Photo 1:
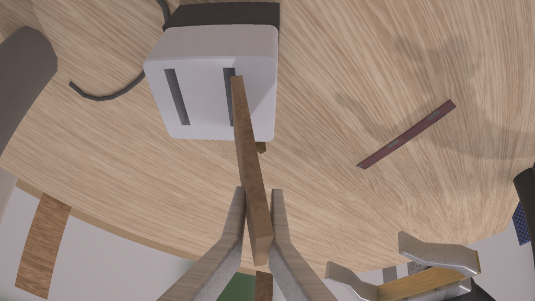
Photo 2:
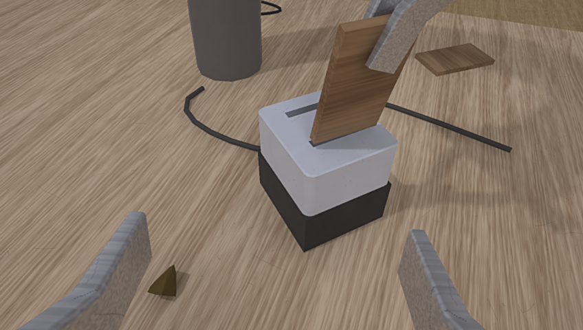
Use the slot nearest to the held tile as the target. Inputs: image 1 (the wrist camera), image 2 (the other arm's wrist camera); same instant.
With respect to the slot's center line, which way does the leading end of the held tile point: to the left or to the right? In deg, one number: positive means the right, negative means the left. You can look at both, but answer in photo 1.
-12
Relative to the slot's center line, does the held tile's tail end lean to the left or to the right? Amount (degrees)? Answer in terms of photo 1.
right, 12 deg
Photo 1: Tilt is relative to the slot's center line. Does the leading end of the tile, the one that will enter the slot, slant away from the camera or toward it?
away
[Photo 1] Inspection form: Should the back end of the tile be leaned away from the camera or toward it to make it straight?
The back end should be leaned 3° away from the camera.
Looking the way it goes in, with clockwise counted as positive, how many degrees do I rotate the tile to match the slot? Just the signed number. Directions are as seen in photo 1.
-2
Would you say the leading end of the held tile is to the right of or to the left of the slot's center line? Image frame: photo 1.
right
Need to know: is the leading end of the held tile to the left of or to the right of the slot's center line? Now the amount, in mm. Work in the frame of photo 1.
right, 3.4 mm
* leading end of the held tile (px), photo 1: (237, 107)
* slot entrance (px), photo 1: (232, 100)
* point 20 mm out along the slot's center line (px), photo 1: (226, 128)
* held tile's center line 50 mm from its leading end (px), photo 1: (251, 192)
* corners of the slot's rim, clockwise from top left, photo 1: (222, 67), (234, 67), (240, 126), (230, 126)
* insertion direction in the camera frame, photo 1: [0.04, -0.81, 0.59]
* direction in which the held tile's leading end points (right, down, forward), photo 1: [-0.18, -0.79, 0.58]
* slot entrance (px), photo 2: (341, 133)
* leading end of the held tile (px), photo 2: (343, 131)
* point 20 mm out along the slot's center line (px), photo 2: (345, 106)
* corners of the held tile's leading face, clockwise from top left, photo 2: (309, 137), (371, 119), (375, 125), (313, 144)
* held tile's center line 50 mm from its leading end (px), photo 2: (367, 66)
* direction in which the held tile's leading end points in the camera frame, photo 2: [-0.12, 0.55, 0.82]
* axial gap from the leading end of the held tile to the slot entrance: 4.6 mm
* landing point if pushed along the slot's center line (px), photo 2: (342, 137)
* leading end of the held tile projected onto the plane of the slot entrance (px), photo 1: (238, 101)
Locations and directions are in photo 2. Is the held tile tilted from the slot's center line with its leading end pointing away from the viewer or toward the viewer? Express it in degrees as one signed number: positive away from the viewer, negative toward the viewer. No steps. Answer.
10
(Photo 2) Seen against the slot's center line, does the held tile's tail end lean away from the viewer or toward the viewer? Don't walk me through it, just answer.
toward
